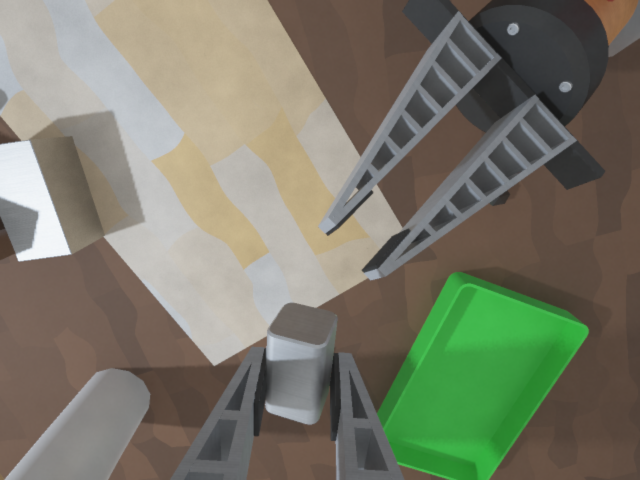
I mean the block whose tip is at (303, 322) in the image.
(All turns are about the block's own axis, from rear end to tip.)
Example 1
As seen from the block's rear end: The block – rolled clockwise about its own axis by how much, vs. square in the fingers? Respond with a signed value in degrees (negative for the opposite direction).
-16
